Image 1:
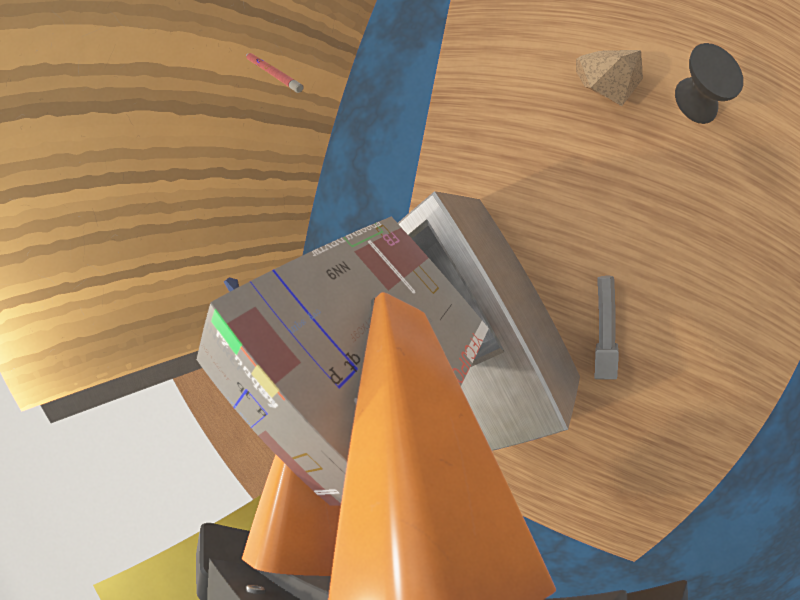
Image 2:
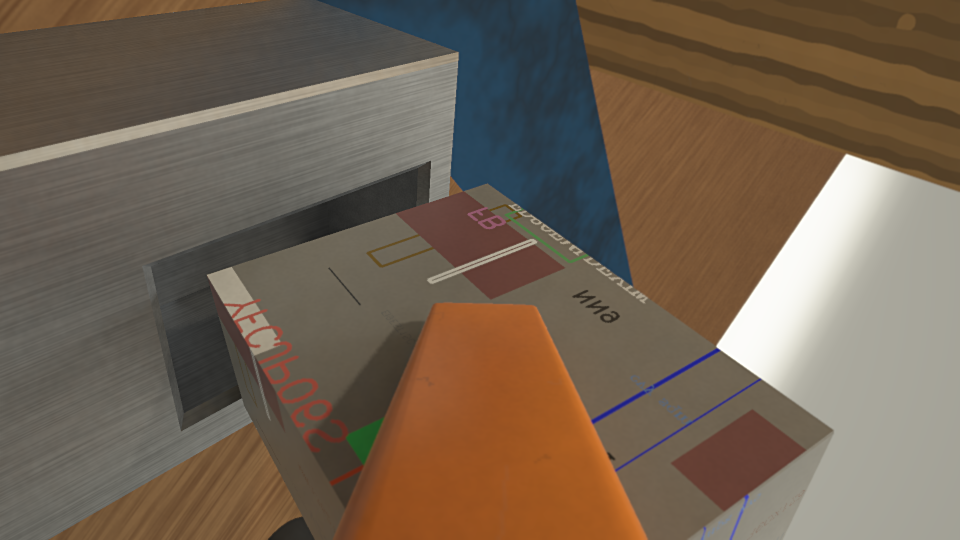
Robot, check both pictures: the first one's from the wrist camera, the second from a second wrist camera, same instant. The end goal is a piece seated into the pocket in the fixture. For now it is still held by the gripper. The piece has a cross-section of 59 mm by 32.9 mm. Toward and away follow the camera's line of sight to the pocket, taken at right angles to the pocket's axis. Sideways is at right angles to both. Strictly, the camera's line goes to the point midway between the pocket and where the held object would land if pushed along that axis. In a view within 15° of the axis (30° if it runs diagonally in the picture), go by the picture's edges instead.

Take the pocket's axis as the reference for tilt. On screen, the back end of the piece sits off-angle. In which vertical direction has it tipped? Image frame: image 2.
Down

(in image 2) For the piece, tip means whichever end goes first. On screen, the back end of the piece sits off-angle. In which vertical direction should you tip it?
Up

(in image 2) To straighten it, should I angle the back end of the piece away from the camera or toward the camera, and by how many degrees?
Away from the camera, 9 degrees

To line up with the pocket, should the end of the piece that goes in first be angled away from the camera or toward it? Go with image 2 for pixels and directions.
toward

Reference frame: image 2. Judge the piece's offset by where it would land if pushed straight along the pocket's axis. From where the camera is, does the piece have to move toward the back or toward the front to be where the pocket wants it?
front

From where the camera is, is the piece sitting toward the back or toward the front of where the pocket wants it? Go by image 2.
back

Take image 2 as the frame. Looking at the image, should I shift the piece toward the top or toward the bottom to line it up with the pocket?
Shift it toward the bottom of the image.

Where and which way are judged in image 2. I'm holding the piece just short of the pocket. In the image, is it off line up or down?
up

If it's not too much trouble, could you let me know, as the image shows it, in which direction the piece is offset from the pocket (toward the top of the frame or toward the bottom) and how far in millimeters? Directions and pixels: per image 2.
Toward the top of the frame, 6 mm

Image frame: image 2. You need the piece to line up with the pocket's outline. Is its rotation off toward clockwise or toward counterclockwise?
It's off toward counterclockwise.
